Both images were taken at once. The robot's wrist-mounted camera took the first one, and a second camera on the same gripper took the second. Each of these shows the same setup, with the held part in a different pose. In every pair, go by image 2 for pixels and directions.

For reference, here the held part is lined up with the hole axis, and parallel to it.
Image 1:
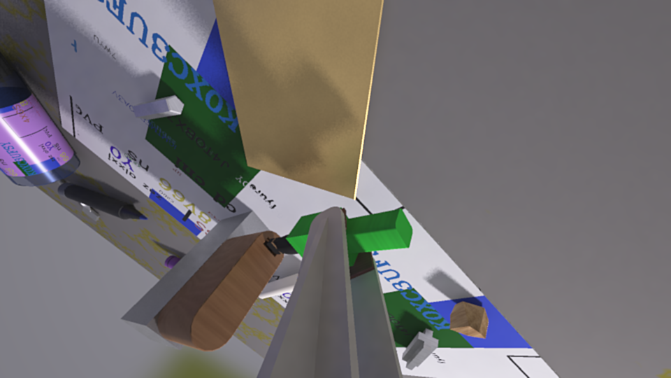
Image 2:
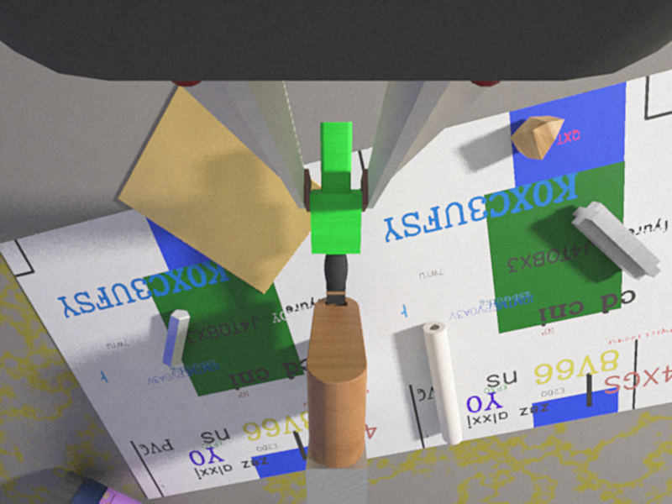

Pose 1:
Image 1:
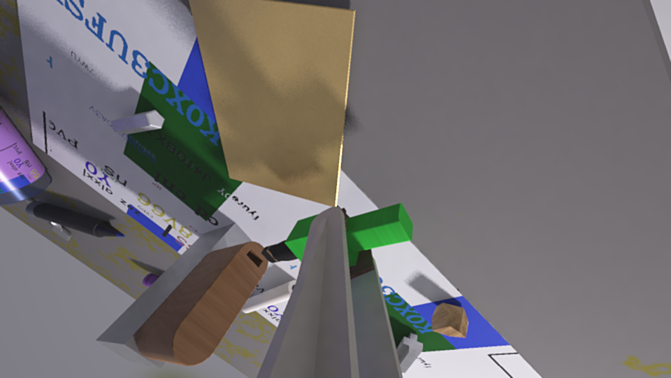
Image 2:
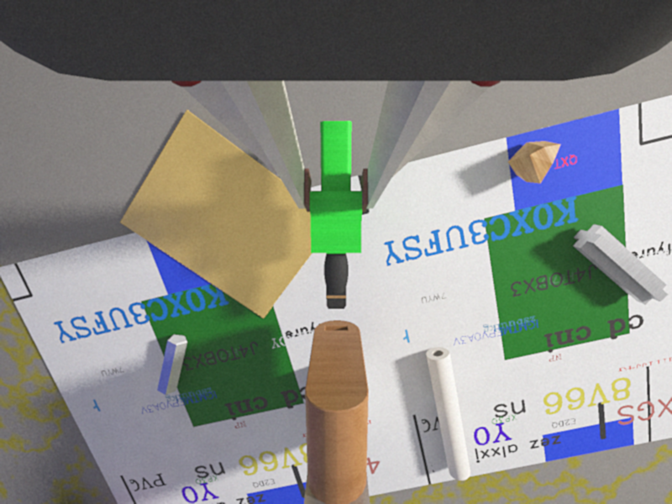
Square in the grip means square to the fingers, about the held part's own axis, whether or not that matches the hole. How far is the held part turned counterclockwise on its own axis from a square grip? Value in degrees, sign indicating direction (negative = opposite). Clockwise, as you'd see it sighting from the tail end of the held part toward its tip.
0.0

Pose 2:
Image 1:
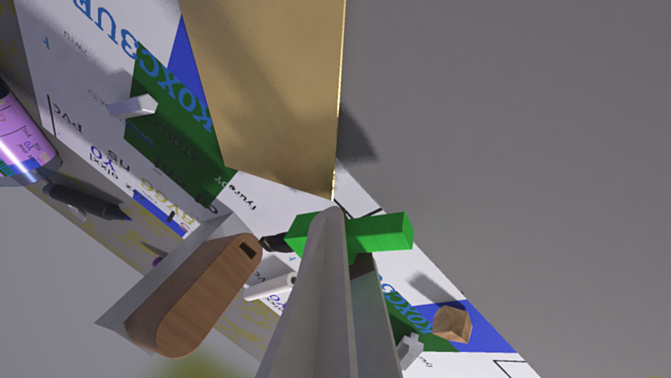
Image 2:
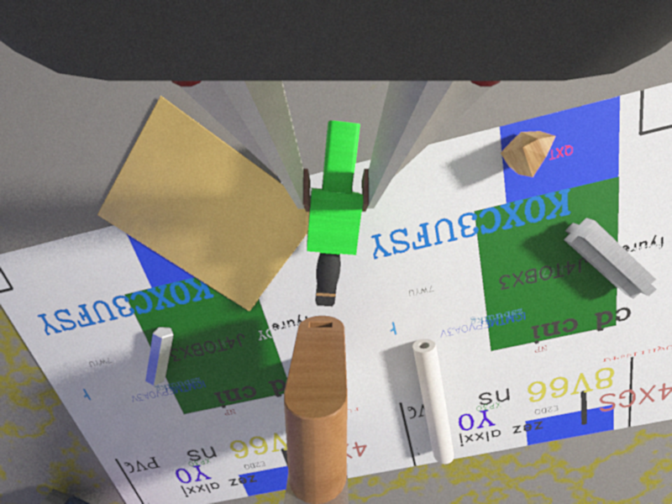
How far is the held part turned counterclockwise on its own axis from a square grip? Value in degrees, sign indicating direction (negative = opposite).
+5.4
